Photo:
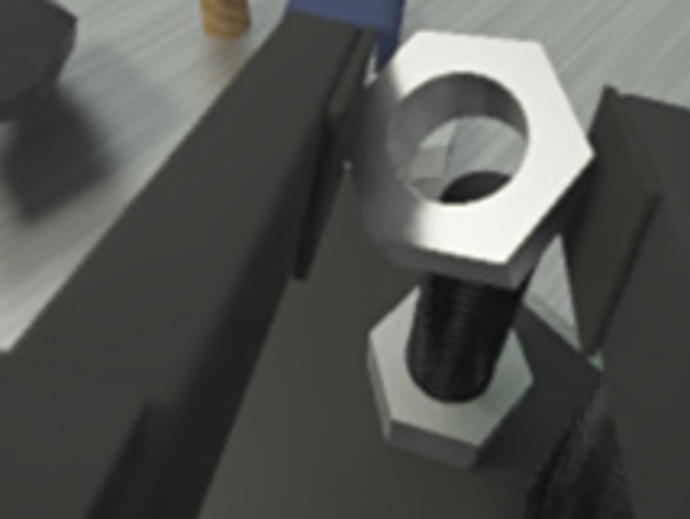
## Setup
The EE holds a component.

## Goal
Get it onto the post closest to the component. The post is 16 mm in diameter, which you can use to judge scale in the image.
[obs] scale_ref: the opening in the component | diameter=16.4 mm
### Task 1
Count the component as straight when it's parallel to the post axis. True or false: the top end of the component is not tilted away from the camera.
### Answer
True
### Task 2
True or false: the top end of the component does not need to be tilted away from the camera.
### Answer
False
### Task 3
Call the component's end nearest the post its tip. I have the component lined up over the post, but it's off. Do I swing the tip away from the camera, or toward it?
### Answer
Toward the camera.
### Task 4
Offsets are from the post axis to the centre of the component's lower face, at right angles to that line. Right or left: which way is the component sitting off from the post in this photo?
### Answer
left
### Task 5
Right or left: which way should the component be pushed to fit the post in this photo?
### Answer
It should be pushed to the right.
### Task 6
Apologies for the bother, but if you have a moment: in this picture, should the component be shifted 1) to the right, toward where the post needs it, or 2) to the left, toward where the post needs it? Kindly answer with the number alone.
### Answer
1
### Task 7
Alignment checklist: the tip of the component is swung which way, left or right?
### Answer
right
